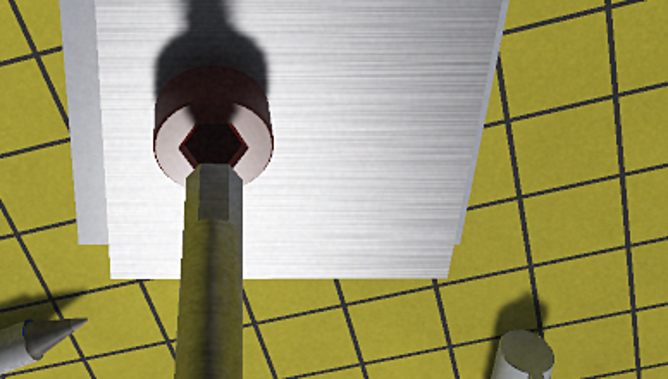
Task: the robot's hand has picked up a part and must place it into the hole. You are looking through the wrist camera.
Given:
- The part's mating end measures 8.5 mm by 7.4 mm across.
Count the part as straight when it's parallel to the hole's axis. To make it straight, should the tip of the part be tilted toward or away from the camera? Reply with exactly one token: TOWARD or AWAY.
AWAY
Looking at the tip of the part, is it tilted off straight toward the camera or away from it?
Toward
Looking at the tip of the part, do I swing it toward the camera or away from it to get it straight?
Away
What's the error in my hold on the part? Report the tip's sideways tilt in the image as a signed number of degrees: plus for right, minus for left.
4°
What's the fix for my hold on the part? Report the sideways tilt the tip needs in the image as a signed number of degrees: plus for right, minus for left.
-4°
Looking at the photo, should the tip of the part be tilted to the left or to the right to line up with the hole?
To the left.
